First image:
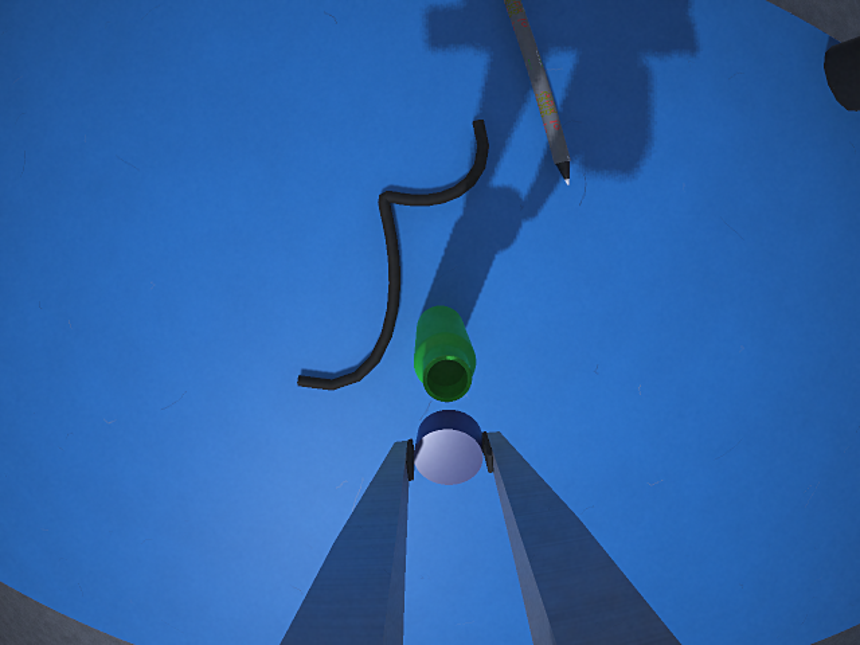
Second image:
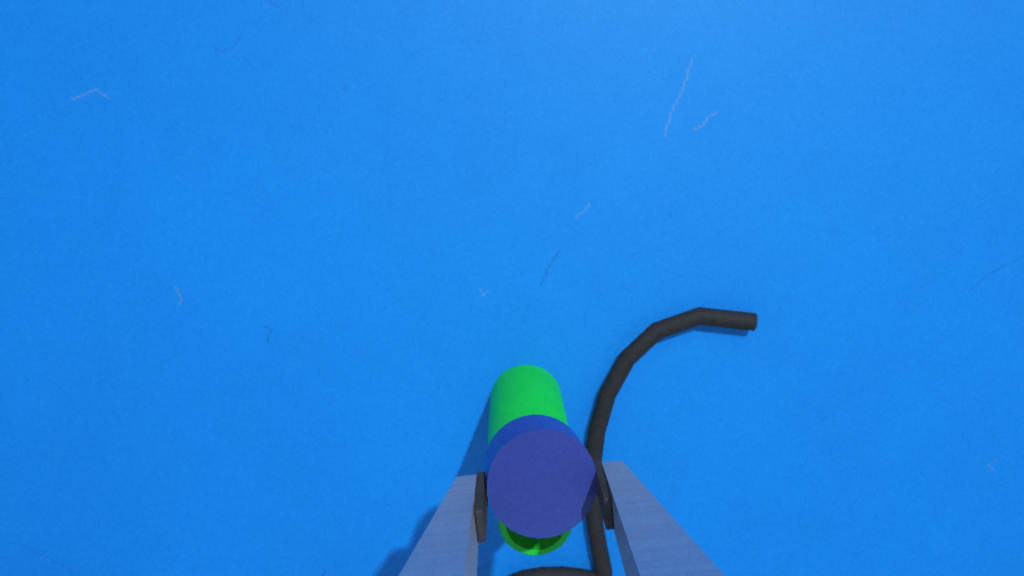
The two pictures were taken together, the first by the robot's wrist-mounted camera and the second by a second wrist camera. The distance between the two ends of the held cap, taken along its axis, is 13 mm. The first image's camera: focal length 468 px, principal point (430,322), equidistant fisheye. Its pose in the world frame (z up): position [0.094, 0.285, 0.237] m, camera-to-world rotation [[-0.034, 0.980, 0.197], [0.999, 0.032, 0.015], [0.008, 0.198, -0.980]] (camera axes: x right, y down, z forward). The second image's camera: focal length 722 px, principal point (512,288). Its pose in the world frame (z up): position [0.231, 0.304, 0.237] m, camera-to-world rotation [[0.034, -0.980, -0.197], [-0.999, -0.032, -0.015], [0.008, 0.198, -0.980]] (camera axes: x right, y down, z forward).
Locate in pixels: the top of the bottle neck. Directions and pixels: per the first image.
(447,379)

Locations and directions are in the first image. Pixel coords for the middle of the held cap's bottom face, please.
(449,436)

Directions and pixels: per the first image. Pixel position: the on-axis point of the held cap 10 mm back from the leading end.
(448,453)

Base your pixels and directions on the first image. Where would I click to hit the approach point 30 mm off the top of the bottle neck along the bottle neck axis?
(451,412)

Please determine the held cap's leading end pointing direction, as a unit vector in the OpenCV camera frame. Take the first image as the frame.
[0.08, -0.33, 0.94]

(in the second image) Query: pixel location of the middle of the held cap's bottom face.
(534,464)

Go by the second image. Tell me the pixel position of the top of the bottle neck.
(535,522)

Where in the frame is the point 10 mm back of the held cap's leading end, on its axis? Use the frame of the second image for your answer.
(540,479)

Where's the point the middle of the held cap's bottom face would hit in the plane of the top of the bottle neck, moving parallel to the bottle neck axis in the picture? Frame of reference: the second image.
(533,449)

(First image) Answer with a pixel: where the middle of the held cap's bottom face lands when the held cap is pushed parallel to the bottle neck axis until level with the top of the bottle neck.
(448,427)

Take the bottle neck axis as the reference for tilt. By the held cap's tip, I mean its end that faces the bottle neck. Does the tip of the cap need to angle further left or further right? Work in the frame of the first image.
Further left

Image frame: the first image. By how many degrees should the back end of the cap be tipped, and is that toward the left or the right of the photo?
6°, toward the right.

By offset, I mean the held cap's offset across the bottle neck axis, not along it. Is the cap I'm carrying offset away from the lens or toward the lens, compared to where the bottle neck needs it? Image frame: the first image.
It's offset away from the lens.

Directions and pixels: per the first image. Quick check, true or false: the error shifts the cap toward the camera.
False

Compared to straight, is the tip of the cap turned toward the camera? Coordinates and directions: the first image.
Yes

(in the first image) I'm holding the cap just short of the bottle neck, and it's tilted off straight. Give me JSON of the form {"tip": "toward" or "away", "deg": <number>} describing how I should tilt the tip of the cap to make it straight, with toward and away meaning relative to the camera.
{"tip": "away", "deg": 7}

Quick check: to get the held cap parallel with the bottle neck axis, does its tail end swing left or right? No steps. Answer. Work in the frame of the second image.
Left

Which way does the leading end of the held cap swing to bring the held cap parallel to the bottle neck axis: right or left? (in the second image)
Right
